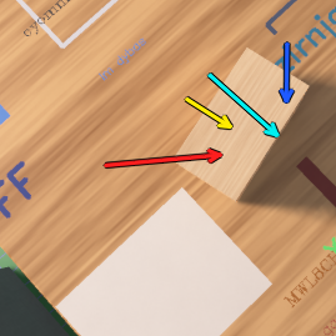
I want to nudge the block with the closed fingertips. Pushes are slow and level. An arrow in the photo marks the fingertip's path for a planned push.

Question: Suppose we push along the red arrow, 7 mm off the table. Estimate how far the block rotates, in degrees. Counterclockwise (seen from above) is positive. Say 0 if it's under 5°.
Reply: 21
